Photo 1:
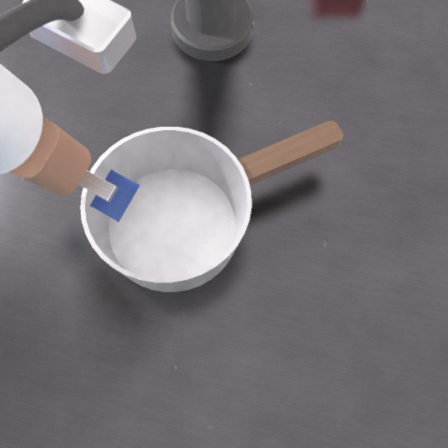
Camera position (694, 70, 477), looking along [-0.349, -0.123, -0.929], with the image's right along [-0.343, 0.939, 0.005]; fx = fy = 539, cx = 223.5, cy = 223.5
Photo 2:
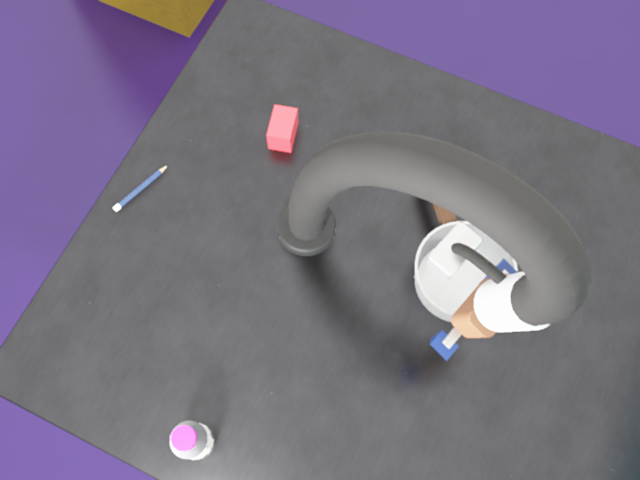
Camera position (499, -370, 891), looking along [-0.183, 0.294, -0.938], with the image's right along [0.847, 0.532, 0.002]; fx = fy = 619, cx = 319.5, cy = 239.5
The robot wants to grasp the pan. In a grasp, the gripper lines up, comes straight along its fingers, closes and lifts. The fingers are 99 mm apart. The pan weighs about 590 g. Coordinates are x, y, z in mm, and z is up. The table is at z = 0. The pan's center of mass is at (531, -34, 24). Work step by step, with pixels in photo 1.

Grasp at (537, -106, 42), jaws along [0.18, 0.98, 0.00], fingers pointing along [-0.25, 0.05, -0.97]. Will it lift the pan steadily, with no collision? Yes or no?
Open fingertips: (52, 163) and (143, 214)
Their height above the table: 42 mm
Way in: clear.
The fingers overlap it by 22 mm from their tips.
Width at the pads: 6 mm
Once gripped, the pads press on it about 5° from head-on.
Weight: about 590 g
Center of mass: (176, 215)
That's more twist than the pads can resist.
Answer: No
